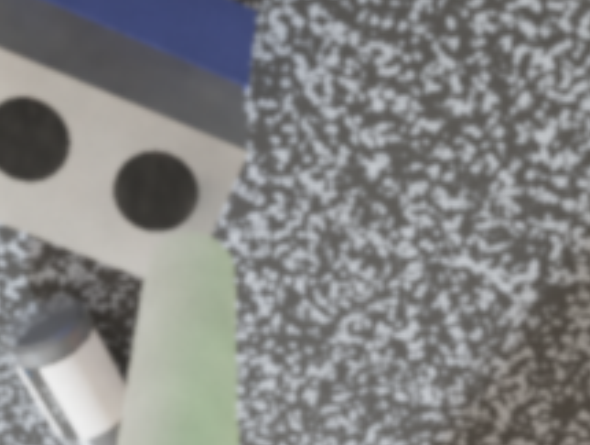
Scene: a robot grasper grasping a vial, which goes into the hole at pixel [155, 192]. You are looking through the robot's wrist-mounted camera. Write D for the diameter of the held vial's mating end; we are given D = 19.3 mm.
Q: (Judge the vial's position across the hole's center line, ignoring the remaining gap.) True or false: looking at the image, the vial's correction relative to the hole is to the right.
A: False
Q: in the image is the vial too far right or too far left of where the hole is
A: too far right
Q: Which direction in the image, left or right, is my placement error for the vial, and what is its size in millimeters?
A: Right, 10 mm
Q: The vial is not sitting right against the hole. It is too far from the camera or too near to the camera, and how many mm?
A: Too far from the camera, by 9 mm.
